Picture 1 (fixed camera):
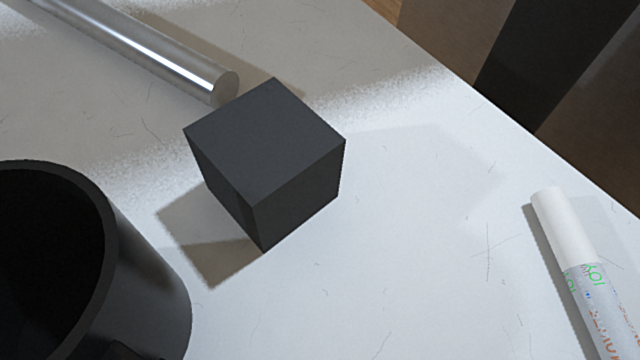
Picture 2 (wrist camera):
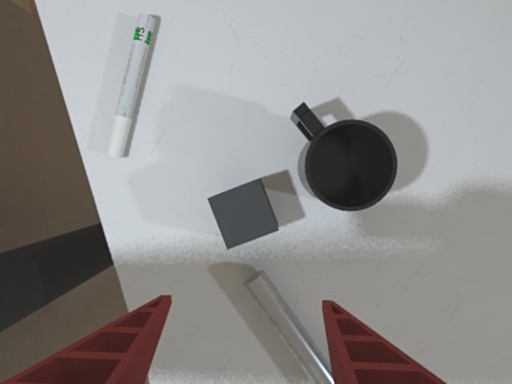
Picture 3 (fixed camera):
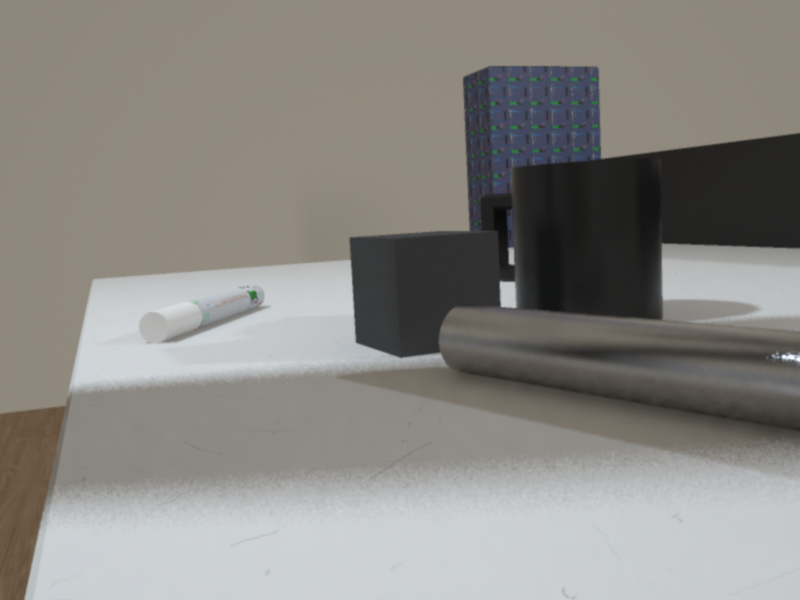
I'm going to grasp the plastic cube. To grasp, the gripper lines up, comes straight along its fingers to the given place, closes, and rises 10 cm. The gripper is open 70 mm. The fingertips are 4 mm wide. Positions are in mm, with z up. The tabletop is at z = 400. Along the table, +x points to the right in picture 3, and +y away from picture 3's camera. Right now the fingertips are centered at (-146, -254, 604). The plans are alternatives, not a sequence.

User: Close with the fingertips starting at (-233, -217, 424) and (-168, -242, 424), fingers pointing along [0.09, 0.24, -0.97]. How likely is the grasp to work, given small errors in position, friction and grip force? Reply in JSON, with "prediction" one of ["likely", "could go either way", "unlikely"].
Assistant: {"prediction": "unlikely"}

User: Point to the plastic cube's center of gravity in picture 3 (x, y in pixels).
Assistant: (424, 289)

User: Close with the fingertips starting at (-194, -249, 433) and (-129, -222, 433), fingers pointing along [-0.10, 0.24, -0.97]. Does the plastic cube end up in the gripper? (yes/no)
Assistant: yes

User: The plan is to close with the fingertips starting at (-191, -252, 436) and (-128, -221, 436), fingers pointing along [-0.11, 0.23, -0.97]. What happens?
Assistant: It's held firmly, and lifts cleanly.

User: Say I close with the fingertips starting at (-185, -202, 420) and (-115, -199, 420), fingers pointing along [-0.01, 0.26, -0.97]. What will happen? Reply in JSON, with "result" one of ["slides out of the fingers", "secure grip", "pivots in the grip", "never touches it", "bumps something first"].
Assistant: {"result": "bumps something first"}

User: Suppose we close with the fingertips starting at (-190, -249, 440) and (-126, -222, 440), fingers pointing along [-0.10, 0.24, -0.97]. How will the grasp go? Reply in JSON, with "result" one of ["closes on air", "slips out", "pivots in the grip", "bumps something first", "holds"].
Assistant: {"result": "holds"}
